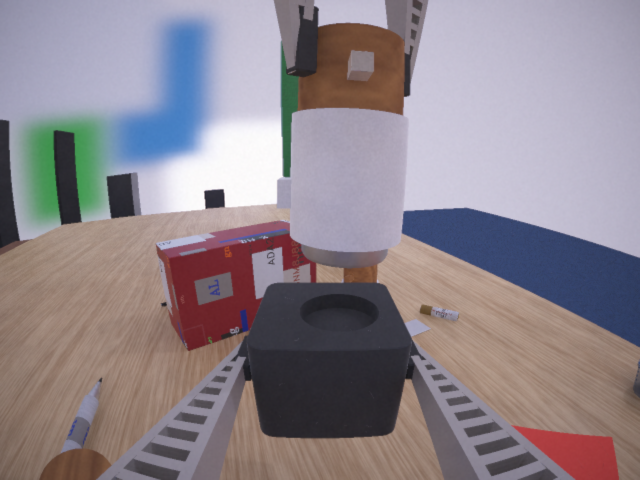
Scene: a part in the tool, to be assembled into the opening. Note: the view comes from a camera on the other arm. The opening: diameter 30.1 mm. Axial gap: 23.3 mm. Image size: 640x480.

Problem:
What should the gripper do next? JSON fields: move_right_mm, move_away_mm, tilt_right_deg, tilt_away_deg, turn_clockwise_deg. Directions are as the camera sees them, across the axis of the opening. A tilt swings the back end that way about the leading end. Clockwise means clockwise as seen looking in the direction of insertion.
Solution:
{"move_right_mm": -1.3, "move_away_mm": 1.5, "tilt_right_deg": -2, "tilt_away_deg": 1, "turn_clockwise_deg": 0}
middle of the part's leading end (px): [344, 253]
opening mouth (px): [339, 310]
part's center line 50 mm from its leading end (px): [350, 105]
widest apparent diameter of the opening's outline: 79 px
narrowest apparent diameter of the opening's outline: 38 px
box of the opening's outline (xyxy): [299, 294, 379, 331]
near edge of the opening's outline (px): [338, 331]
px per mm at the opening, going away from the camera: 1.2
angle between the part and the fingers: 0°
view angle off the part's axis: 71°
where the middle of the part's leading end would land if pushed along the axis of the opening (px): [342, 312]
